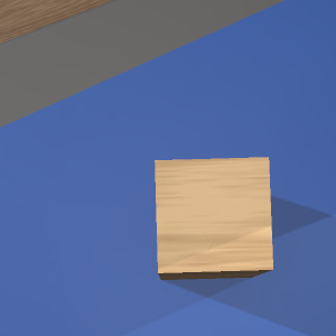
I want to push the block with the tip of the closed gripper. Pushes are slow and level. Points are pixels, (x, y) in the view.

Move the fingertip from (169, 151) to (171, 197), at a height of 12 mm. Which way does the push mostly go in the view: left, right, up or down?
down

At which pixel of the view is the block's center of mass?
(208, 225)

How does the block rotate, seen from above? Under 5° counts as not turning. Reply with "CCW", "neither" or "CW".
CCW
